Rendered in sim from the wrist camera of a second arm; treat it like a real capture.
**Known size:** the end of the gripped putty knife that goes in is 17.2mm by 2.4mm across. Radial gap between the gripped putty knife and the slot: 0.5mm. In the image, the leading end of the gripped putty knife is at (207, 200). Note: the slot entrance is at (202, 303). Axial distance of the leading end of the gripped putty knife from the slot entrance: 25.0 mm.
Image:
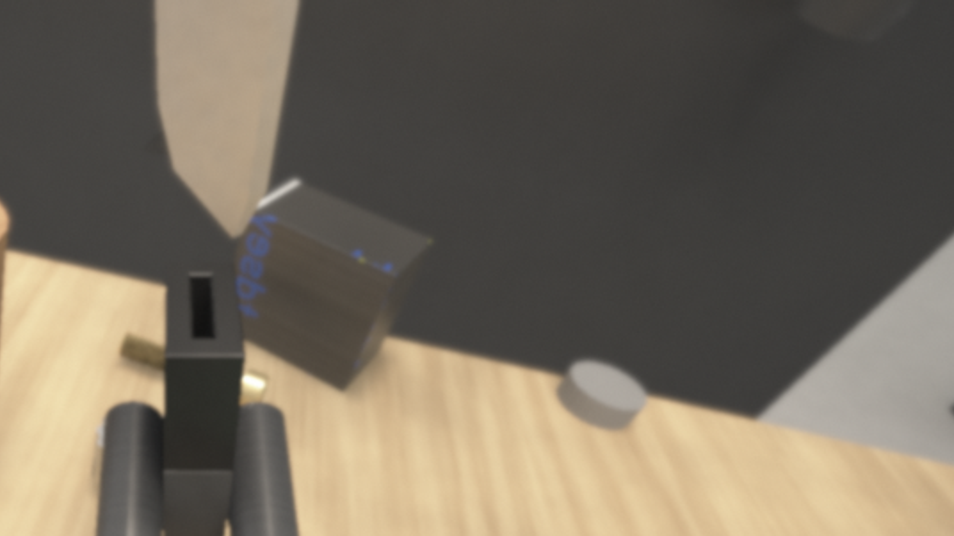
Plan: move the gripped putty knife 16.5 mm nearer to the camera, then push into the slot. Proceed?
Not yet. That move goes the wrong way. Tilt the gripped putty knife's back end 21° further from the camera, pivoting on its tip. Turn it 33° clockwise, as seen from its back end. Shift the gripped putty knife 16.5 mm further from the camera. Then push it straight in.
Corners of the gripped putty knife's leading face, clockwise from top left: (174, 169), (182, 165), (241, 233), (233, 238)
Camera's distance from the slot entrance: 11.3 cm
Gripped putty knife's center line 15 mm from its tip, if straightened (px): (214, 59)
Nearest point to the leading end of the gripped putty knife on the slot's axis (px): (210, 145)
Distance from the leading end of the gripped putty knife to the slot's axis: 16.5 mm
